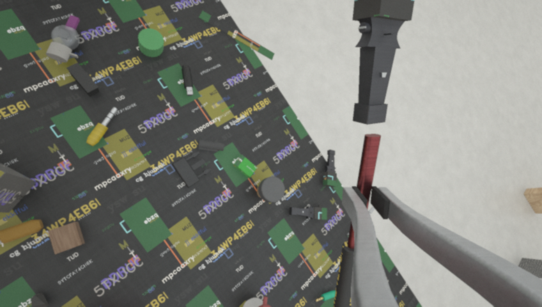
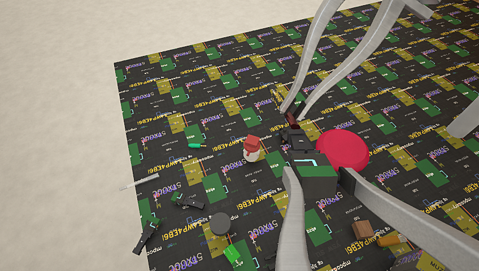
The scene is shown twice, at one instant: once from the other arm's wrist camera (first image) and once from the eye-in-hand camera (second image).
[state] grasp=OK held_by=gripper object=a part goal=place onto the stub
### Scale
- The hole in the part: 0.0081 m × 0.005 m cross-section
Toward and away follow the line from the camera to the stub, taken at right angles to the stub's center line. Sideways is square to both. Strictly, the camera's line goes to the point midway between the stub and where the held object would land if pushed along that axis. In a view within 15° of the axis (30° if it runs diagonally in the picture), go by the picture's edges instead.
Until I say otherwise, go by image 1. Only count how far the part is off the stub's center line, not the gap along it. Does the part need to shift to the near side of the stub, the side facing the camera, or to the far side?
near

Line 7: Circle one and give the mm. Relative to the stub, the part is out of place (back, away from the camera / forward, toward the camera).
Back, away from the camera, 3.5 mm

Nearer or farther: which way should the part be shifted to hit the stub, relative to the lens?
Nearer

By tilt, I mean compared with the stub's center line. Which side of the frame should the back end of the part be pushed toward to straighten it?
Right

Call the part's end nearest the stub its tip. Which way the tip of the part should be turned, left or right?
It should be turned to the left.

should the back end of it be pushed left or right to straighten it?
right

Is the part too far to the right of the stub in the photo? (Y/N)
N

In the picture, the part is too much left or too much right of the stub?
Too much left

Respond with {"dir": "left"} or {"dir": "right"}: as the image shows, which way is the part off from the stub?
{"dir": "left"}

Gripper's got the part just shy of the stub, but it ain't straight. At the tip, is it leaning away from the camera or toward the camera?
Toward
